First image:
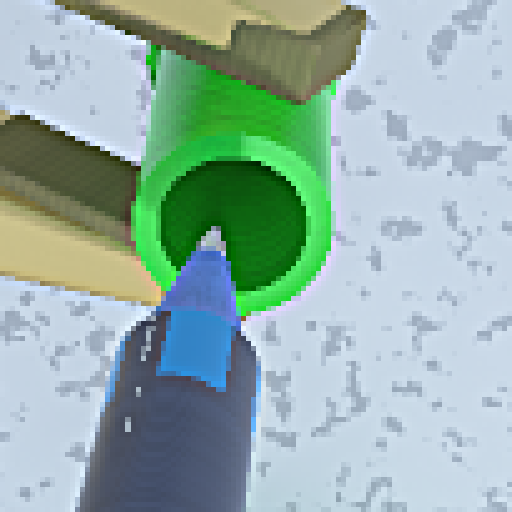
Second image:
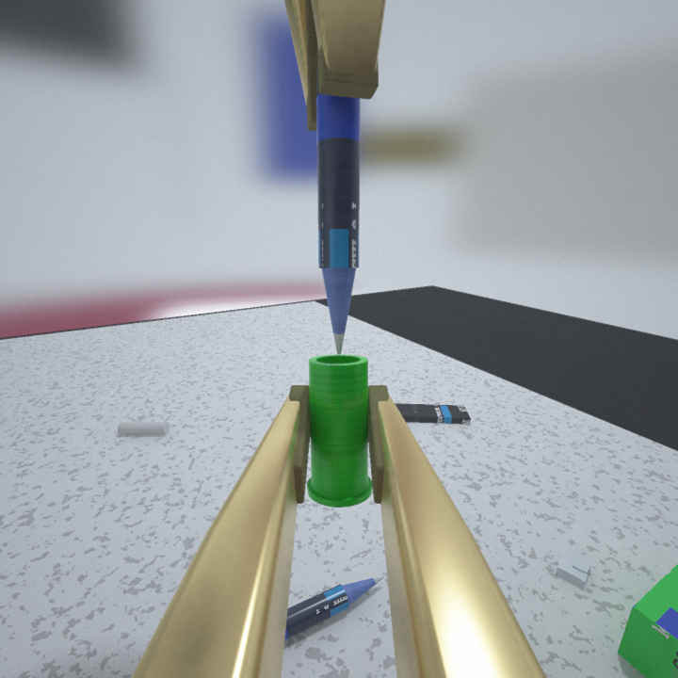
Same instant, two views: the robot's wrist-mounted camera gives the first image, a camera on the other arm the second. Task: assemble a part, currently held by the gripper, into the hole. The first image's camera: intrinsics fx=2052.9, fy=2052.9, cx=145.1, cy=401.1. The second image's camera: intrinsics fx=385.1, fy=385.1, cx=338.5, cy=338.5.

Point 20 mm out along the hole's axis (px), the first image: (226, 320)
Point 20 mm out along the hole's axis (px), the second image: (337, 301)
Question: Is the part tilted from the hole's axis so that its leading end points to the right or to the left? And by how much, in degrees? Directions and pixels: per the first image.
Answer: 3 deg right
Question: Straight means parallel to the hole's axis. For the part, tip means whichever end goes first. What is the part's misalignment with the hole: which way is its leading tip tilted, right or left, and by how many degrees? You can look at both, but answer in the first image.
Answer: Right, 3 degrees
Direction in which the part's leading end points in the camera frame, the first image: [0.11, -0.50, 0.86]
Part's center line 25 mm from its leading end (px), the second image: (338, 279)
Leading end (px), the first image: (213, 234)
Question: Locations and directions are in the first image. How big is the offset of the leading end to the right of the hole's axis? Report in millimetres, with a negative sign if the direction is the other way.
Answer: -1.8
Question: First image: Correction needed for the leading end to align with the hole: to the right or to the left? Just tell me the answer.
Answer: Right
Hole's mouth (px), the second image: (338, 359)
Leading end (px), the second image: (339, 353)
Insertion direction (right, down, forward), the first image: [0.07, -0.51, 0.86]
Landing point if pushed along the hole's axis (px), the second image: (339, 360)
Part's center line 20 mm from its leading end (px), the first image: (195, 328)
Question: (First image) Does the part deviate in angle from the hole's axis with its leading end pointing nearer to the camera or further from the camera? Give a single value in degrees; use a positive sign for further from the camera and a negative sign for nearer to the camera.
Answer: 0
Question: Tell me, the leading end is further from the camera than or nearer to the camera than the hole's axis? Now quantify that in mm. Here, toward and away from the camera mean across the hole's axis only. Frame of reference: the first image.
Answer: 0.0 mm
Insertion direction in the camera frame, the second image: [0.01, 0.99, 0.13]
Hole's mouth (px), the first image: (232, 226)
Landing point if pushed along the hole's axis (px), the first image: (214, 224)
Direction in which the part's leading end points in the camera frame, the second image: [0.00, 0.98, 0.18]
